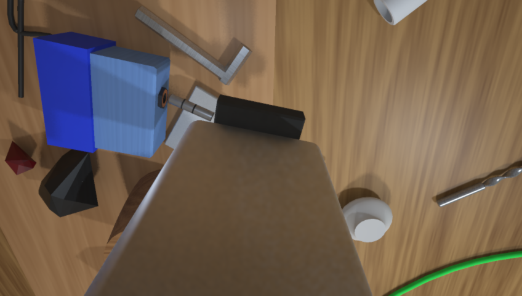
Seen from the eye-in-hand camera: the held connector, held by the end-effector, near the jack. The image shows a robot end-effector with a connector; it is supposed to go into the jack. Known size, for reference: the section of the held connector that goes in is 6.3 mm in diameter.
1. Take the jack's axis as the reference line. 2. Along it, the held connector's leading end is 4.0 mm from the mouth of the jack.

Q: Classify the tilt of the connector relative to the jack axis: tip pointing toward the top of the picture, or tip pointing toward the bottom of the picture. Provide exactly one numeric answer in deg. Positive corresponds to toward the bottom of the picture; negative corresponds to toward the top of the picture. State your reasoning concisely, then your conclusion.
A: Tip at (169, 97)
30 mm back along its center line: (213, 117)
If it were straight, that would be at (217, 107)
The difference has a component of 10.5 px toward the bottom of the picture
At about 1.6 px/mm, that's 10.5 / 1.6 = 6.6 mm
Its back end leans asin(6.6 / 30) = 13° that way, so its tip points toward the top of the picture
Answer: -13
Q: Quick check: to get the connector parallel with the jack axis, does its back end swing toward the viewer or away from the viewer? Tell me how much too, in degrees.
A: 4 deg away
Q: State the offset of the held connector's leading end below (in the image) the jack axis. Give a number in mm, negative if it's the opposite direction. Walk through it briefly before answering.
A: Tip at (169, 97), jack at (164, 98)
Gap along the axis ≈ 4.0 mm
Pushed straight in, it lands at (163, 96)
Its miss has a component of 1.4 px toward the top of the picture
Scale that way ≈ 1.6 px/mm
Offset = 1.4 / 1.6 = 0.9 mm
Answer: -0.9
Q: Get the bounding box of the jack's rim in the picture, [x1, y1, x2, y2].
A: [162, 93, 166, 103]
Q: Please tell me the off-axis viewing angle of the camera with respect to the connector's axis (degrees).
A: 72
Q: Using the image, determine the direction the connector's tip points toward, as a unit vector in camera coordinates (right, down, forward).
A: [-0.91, -0.41, -0.03]
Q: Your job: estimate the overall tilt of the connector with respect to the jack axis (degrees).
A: 13
